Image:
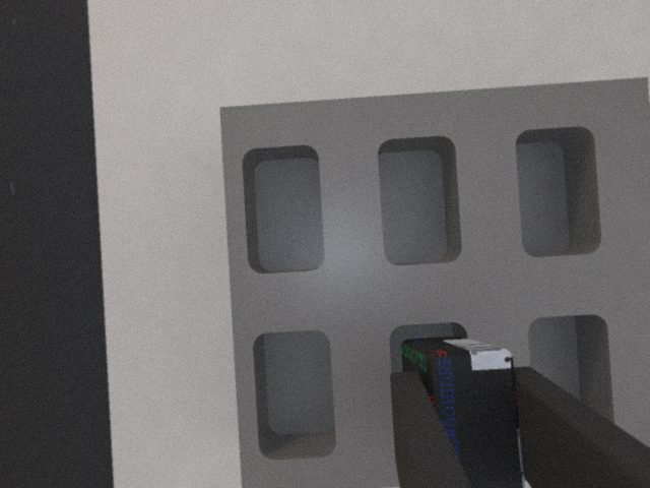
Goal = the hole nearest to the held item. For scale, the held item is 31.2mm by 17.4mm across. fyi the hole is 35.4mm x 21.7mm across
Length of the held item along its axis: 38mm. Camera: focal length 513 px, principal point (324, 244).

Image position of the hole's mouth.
(431, 387)
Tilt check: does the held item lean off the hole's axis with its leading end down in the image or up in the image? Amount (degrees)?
5° down
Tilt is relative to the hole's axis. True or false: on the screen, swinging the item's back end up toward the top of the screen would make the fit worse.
True
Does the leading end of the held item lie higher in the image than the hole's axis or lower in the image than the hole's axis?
lower
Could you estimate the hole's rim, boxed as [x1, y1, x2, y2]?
[388, 321, 475, 453]
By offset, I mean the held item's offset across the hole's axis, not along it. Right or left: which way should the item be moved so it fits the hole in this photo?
left
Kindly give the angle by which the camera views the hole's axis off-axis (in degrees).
18
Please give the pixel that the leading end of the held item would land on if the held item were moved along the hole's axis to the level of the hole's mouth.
(434, 392)
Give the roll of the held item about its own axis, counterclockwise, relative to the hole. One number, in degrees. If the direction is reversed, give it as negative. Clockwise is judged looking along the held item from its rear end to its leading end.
0
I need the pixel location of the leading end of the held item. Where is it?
(436, 395)
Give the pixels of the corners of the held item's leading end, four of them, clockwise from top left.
(403, 342), (460, 338), (470, 450), (411, 453)
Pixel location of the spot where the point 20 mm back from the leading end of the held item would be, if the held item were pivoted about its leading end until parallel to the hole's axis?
(452, 419)
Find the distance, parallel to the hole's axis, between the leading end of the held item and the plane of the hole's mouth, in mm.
3.2 mm
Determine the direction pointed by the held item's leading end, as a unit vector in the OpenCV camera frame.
[0.01, 0.11, 0.99]
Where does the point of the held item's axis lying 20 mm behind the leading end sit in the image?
(454, 411)
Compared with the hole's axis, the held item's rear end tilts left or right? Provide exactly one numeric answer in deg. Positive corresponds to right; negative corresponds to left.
1
